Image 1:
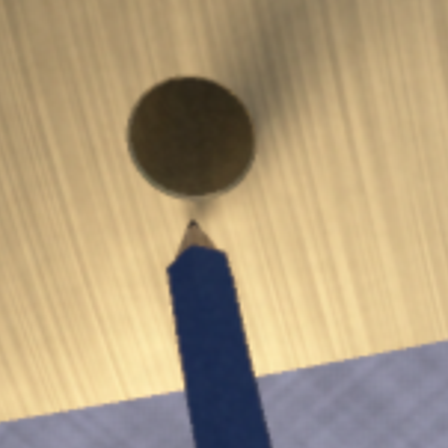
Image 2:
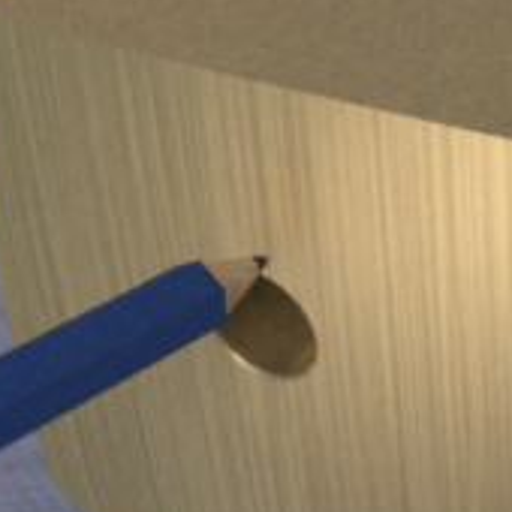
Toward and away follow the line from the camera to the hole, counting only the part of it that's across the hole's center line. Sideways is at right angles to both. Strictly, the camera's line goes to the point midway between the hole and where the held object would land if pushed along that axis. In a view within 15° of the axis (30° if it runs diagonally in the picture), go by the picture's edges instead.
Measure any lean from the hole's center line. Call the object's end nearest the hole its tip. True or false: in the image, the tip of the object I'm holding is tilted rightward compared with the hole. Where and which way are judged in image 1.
False
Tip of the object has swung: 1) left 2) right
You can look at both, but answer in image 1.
1
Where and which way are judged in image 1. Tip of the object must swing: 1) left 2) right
2
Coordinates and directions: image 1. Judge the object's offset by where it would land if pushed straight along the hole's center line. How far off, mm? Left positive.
-2 mm
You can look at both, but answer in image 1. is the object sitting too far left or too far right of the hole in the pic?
too far right
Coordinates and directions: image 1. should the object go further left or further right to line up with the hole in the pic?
further left
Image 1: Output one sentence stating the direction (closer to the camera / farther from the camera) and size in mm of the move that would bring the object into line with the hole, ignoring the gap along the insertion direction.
Move it 11 mm closer to the camera.
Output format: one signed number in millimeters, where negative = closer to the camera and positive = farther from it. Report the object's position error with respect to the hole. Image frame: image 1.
11
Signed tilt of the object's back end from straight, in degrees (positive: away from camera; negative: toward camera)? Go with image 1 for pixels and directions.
+3°
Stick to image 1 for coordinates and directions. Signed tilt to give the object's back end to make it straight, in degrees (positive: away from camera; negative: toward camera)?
-3°
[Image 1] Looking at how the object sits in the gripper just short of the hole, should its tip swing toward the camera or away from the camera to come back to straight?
Its tip should swing 3° away from the camera.
